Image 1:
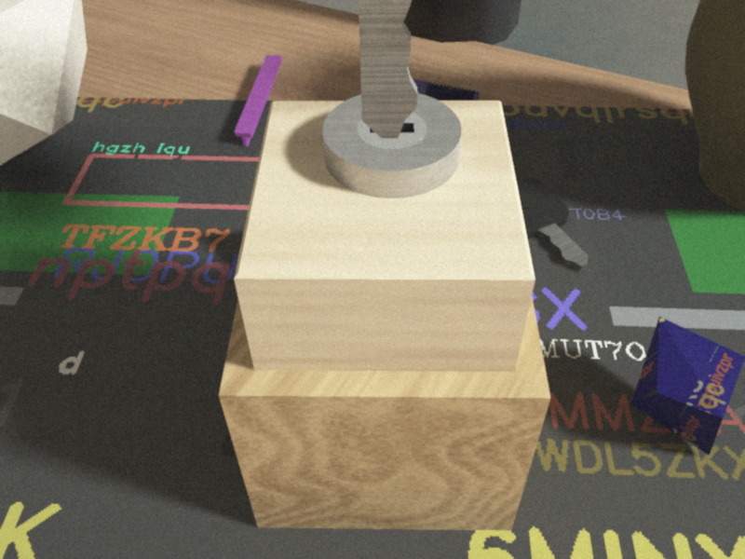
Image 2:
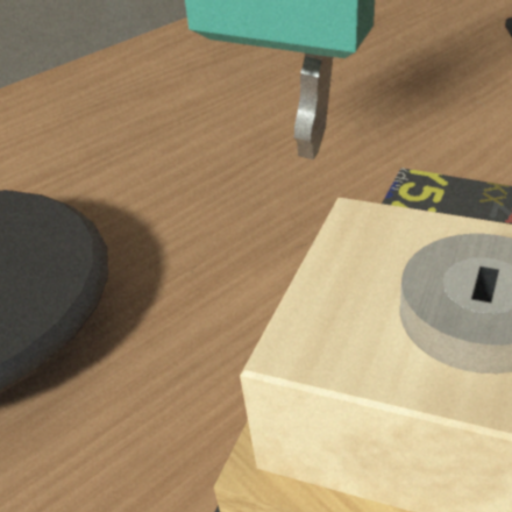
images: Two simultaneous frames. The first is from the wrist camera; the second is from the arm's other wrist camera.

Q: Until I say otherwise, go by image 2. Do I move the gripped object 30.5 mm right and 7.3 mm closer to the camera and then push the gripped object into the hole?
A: No. Tilt the gripped object's back end 8 degrees left, pivoting on its leading end. Then make that move, and guide it straight in.
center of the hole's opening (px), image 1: (391, 127)
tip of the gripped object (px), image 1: (389, 134)
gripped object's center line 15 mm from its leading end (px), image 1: (389, 38)
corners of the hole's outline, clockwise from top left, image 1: (369, 123), (413, 123), (414, 132), (369, 132)
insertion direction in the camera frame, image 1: [0.01, 0.69, 0.73]
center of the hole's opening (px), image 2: (485, 284)
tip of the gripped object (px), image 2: (308, 154)
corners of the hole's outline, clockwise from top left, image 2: (479, 266), (499, 269), (491, 303), (470, 299)
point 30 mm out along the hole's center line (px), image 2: (511, 126)
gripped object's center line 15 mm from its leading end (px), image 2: (315, 68)
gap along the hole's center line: 20.4 mm
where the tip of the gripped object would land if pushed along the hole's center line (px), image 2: (314, 251)
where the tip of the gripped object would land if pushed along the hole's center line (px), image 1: (389, 231)
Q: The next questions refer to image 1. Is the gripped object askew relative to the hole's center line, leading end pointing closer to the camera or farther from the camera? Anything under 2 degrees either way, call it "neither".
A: closer
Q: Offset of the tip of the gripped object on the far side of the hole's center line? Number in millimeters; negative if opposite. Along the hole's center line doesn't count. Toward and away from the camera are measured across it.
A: -31.4
